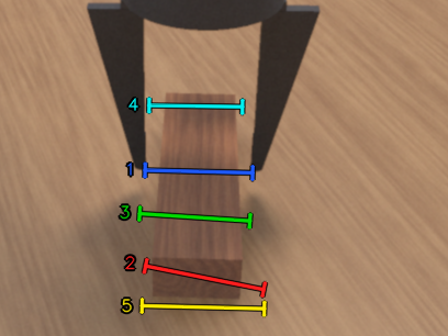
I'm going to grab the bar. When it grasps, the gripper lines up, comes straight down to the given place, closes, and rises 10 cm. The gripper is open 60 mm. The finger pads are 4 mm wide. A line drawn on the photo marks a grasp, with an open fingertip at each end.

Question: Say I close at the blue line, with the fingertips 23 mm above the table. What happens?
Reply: It's held firmly, and lifts cleanly.
